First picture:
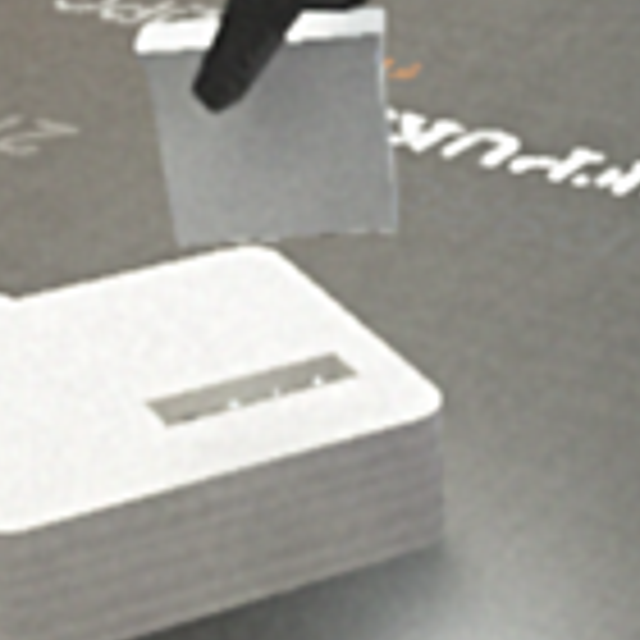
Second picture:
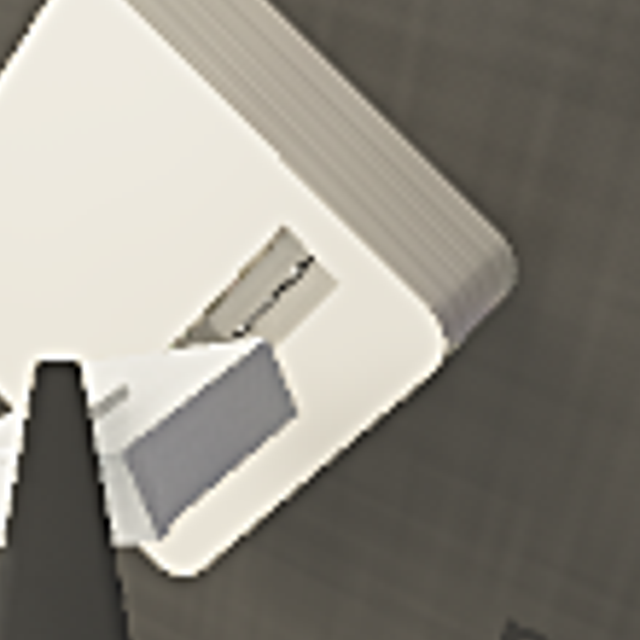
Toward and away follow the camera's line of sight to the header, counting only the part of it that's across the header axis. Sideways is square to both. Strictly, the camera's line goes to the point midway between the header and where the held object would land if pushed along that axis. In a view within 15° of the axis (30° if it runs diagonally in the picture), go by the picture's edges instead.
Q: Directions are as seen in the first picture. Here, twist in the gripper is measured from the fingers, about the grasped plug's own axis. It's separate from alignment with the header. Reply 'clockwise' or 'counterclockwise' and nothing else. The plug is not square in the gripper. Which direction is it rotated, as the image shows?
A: counterclockwise

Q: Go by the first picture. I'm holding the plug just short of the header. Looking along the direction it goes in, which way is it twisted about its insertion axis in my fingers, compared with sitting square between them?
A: Counterclockwise

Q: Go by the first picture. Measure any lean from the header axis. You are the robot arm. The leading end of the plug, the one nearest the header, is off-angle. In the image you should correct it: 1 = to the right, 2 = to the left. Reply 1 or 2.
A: 2

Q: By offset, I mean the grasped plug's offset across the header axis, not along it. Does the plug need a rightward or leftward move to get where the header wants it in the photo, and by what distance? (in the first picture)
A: Leftward, 6.8 mm

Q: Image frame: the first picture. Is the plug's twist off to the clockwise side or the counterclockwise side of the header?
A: clockwise

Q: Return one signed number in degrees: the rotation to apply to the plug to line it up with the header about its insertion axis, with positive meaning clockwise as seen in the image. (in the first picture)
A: -28

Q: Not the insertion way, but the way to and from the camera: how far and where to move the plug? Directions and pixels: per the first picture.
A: 1.1 mm closer to the camera
